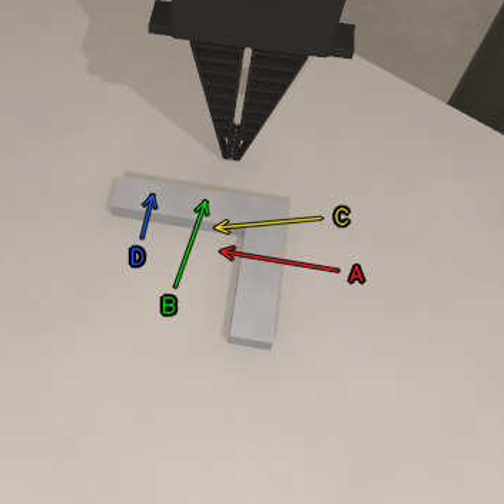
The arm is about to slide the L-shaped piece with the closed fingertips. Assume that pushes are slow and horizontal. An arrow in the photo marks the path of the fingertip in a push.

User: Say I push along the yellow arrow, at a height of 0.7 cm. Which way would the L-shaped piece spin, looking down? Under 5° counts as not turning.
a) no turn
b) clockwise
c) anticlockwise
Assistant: c

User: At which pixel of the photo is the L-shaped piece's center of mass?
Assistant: (221, 238)

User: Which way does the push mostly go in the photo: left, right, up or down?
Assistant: left

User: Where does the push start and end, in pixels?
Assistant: From (321, 218) to (216, 227)
